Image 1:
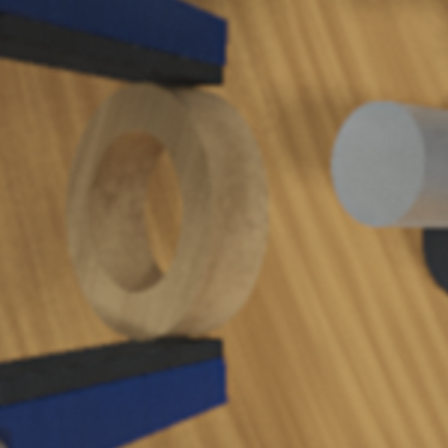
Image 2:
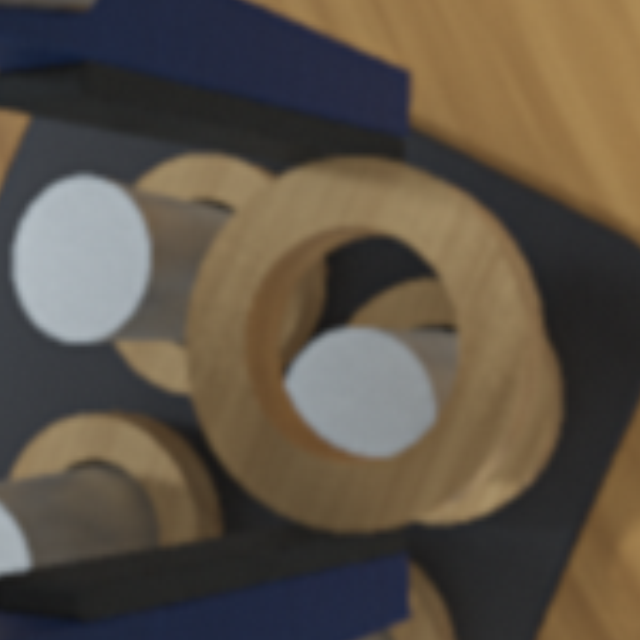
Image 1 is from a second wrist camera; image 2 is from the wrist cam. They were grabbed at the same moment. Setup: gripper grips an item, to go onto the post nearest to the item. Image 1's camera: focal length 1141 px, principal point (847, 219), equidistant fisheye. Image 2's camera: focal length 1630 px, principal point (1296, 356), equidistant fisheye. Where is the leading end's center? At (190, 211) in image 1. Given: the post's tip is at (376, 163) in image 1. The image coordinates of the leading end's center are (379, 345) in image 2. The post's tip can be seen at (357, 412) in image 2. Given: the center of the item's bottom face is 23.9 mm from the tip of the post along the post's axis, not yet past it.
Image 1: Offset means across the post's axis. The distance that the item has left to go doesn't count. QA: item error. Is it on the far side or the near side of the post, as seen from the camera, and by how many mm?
Far side, 9 mm
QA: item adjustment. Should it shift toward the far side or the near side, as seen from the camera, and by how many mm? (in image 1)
Near side, 9 mm
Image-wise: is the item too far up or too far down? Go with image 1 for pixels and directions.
Too far down
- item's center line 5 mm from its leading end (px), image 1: (157, 211)
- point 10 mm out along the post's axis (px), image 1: (323, 159)
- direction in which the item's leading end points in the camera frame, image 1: [0.29, 0.00, 0.96]
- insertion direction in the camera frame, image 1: [0.29, 0.01, 0.96]
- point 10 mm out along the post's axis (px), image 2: (327, 417)
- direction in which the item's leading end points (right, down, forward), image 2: [-0.29, 0.00, 0.96]
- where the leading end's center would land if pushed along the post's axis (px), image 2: (443, 345)
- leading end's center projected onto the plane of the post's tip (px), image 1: (326, 213)
